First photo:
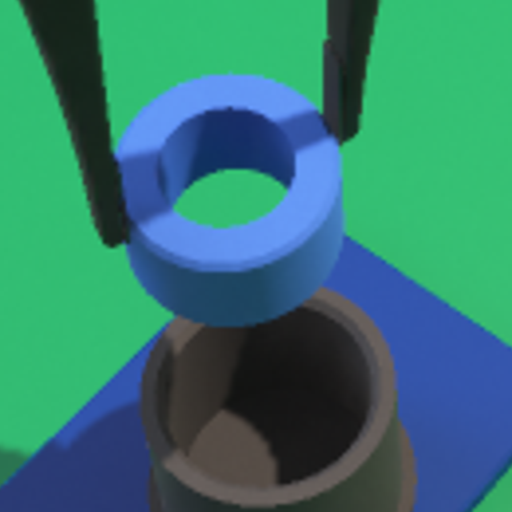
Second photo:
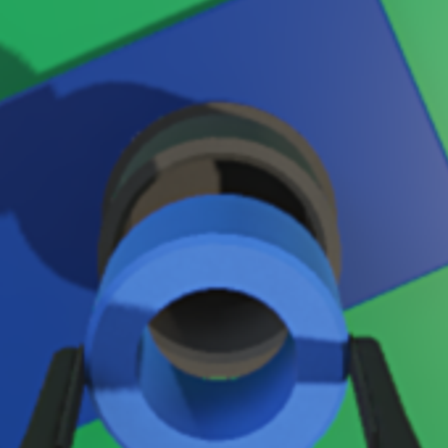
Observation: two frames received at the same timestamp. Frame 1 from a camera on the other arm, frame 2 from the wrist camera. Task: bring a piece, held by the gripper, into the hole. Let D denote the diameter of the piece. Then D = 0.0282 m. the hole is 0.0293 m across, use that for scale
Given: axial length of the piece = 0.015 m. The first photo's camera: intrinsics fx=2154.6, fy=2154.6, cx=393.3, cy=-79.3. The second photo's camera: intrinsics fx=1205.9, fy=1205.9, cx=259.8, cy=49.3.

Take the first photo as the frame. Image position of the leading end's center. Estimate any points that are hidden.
(234, 227)
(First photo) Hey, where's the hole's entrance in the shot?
(267, 387)
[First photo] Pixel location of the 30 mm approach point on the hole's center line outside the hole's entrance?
(248, 268)
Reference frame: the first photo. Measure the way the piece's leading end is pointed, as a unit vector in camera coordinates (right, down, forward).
[0.01, 0.61, 0.80]
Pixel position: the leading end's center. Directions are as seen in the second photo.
(218, 310)
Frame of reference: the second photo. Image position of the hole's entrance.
(219, 258)
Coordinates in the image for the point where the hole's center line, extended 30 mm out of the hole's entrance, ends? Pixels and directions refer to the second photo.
(220, 319)
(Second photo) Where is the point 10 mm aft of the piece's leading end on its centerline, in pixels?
(217, 345)
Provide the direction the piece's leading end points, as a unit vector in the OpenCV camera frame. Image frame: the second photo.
[-0.02, -0.17, 0.99]
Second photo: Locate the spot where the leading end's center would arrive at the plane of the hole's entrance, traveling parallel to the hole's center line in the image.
(218, 240)
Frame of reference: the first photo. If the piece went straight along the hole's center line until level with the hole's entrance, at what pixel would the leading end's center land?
(258, 372)
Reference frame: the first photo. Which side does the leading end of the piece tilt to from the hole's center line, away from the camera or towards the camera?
Away
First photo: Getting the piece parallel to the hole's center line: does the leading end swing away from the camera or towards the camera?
Towards
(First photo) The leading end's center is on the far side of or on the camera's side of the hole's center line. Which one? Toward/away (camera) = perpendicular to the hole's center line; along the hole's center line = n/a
Far side
